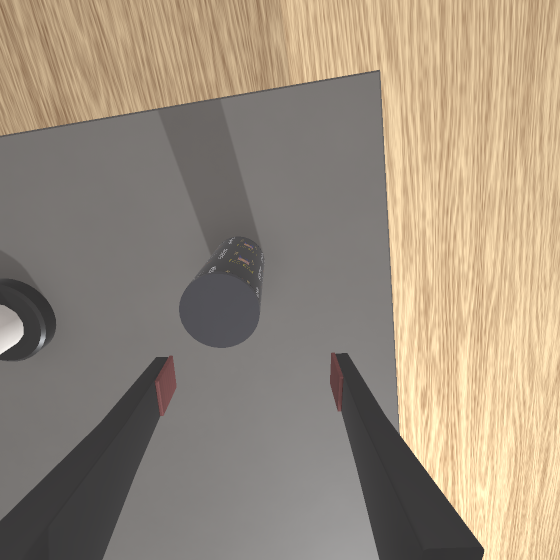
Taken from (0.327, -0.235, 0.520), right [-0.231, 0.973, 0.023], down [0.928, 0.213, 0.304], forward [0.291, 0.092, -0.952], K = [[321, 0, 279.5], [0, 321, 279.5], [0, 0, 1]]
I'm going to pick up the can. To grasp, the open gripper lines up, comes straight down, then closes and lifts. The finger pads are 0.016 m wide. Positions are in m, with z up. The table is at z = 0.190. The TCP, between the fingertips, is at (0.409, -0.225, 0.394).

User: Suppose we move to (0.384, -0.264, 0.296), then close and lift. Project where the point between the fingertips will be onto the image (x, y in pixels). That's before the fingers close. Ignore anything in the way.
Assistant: (214, 250)

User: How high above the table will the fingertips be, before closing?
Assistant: 0.106 m

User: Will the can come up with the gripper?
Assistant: No.

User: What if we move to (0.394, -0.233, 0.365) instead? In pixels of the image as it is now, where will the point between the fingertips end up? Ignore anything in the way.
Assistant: (247, 310)

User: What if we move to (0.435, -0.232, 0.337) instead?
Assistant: (239, 351)

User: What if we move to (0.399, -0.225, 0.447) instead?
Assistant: (249, 446)

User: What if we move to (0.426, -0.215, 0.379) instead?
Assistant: (266, 384)

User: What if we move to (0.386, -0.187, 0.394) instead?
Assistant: (349, 341)

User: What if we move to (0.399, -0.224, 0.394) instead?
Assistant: (260, 349)

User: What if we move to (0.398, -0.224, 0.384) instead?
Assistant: (261, 338)

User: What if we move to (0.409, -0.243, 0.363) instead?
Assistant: (224, 330)
